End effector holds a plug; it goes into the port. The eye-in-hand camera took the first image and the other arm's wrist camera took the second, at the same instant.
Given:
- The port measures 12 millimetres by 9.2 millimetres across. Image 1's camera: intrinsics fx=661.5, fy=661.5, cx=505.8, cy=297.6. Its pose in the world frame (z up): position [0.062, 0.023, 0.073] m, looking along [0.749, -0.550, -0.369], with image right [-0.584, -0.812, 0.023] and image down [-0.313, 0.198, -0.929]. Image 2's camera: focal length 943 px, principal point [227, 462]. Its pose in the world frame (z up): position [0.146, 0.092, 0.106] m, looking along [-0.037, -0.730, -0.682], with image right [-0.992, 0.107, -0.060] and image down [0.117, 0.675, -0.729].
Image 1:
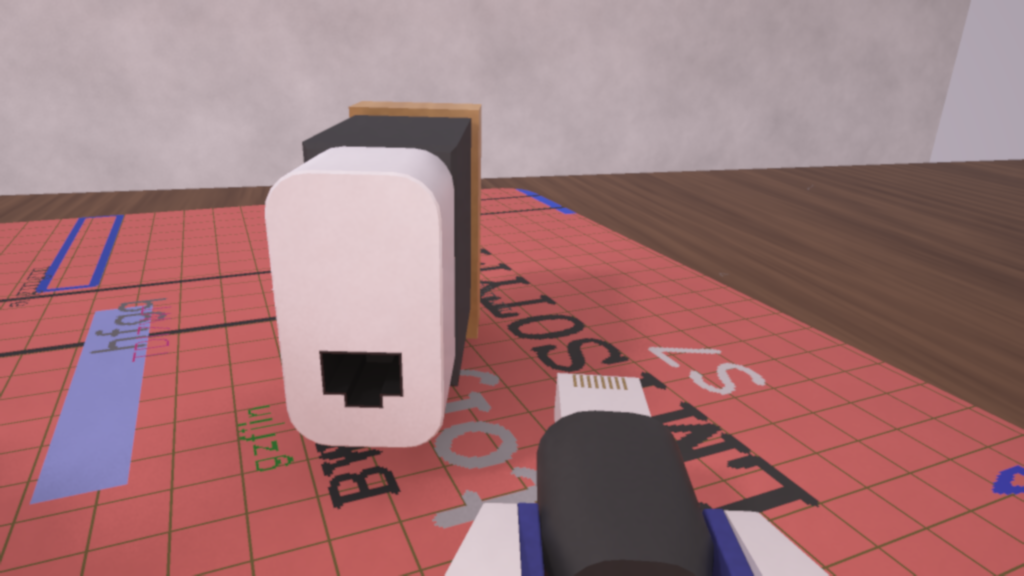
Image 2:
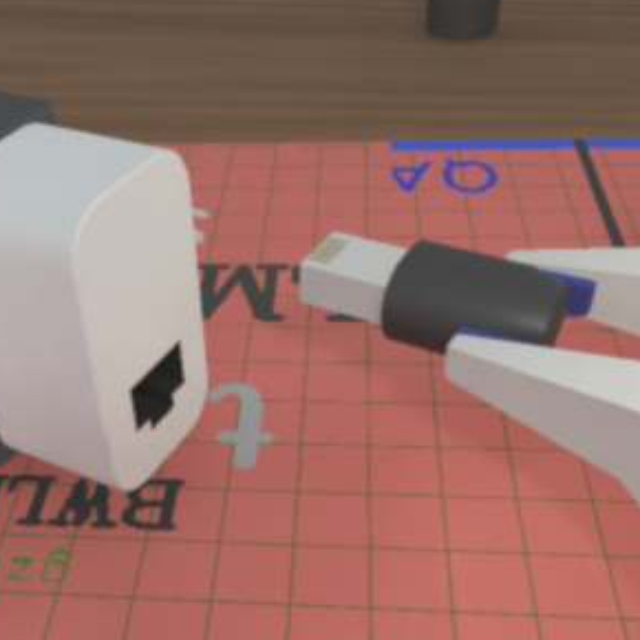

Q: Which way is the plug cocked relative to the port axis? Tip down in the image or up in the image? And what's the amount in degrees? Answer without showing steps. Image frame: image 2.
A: up, 0.9°
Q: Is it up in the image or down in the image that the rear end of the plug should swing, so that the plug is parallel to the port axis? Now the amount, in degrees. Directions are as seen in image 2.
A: up, 0.9°
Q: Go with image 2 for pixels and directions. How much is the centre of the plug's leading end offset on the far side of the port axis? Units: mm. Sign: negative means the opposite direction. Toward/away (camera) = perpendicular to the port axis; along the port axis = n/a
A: 26.8
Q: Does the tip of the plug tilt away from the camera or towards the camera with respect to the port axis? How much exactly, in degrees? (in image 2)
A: away, 0.9°
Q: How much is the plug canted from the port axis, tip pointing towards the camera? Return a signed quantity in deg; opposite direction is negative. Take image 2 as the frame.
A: -0.9
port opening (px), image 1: [361, 373]
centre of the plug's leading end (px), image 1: [595, 394]
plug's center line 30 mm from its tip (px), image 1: [622, 541]
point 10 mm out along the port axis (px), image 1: [346, 407]
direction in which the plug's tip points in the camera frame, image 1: [0.03, -0.37, 0.93]
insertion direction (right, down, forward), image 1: [0.01, -0.37, 0.93]
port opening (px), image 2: [158, 385]
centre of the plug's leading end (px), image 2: [316, 265]
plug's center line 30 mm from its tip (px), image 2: [498, 313]
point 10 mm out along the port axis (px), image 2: [219, 405]
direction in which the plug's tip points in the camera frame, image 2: [-0.85, -0.32, 0.42]
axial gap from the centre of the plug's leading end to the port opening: 7.1 mm
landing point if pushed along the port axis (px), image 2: [276, 256]
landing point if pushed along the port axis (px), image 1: [590, 371]
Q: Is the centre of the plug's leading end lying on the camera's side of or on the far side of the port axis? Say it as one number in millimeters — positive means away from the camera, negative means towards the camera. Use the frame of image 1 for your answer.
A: -4.7
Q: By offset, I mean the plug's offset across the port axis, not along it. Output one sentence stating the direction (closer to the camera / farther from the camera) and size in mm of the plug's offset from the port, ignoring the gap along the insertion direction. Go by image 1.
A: The plug is 4.7 mm closer to the camera.
